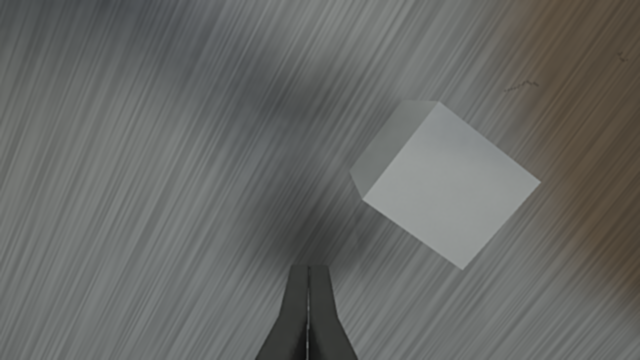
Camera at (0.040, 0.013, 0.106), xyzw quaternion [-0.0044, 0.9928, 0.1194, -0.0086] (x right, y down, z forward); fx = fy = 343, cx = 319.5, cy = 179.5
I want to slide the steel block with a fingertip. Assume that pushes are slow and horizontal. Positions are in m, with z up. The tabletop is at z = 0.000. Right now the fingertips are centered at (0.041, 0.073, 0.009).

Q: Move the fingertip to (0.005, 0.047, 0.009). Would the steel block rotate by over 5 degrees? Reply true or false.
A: true
